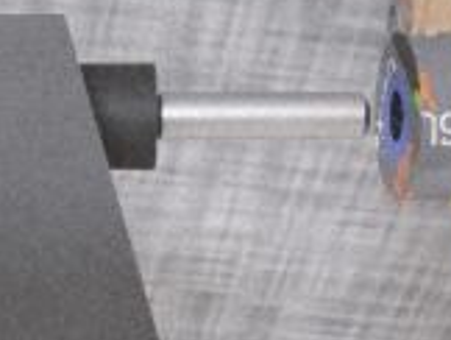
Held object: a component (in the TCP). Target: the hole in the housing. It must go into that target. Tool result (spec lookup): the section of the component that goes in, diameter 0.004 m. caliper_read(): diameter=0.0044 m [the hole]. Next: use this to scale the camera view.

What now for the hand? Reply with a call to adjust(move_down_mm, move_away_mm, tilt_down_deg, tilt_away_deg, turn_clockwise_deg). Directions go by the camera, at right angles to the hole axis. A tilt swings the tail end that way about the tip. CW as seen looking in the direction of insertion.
adjust(0.1, -0.1, 0, 0, 0)
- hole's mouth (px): (396, 116)
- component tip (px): (366, 115)
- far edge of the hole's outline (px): (389, 116)
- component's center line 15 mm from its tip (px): (189, 116)
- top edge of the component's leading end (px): (366, 99)
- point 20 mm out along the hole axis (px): (160, 116)
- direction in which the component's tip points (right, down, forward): [1.00, 0.00, 0.03]
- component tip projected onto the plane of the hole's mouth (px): (396, 115)
